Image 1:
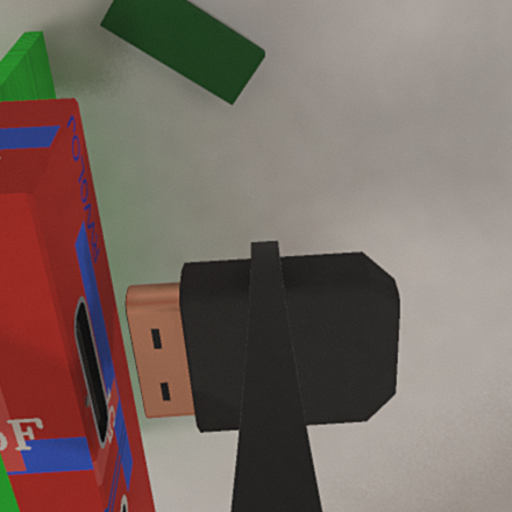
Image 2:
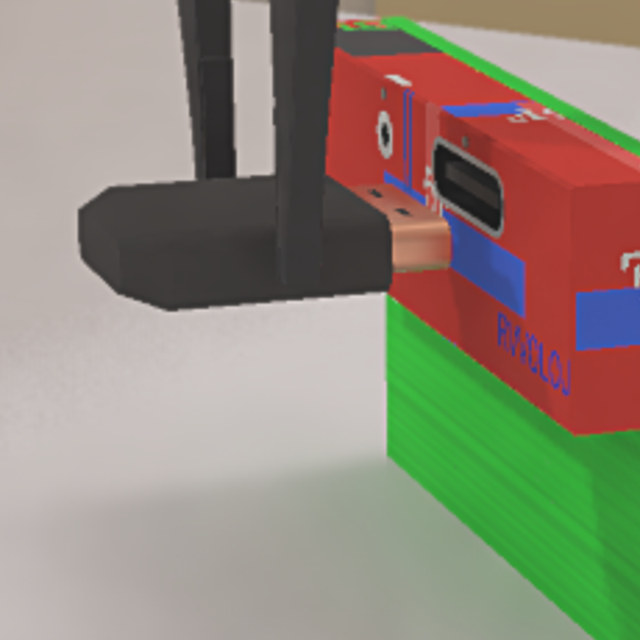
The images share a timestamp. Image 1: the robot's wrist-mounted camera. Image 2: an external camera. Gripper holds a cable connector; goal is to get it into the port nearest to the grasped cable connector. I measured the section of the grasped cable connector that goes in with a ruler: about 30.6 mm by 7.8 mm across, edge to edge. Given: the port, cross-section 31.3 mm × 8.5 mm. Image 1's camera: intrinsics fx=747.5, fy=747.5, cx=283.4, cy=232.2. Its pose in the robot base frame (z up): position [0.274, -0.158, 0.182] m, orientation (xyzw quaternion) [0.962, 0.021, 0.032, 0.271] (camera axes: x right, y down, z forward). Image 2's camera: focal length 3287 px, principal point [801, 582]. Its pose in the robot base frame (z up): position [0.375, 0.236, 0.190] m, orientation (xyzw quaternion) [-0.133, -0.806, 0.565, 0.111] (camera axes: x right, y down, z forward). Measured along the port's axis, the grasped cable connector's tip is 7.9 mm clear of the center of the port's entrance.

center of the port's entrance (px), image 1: [92, 374]
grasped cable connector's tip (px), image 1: [138, 354]
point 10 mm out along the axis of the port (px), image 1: [145, 371]
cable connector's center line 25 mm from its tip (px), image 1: [265, 346]
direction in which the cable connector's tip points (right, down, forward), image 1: [-1.00, 0.06, -0.02]
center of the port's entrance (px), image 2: [467, 186]
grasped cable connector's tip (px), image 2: [419, 224]
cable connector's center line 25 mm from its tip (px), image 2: [264, 237]
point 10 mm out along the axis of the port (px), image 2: [406, 190]
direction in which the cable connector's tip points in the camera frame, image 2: [0.90, -0.12, 0.42]
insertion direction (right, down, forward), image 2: [0.90, -0.12, 0.41]
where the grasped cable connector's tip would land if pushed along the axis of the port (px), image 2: [466, 221]
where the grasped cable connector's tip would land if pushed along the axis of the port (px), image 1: [98, 356]
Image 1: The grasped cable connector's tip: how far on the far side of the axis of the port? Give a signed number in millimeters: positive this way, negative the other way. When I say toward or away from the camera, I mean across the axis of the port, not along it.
4.5
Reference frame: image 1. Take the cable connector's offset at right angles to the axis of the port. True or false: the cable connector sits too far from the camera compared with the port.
True
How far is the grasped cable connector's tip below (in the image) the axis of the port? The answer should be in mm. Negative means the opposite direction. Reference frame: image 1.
-3.4
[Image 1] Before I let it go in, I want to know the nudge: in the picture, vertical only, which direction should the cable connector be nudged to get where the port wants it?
Down
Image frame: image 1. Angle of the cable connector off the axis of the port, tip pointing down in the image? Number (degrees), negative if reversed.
0
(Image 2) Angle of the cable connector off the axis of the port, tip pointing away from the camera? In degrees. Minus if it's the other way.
0
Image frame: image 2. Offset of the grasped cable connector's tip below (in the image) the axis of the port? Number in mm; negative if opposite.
5.4
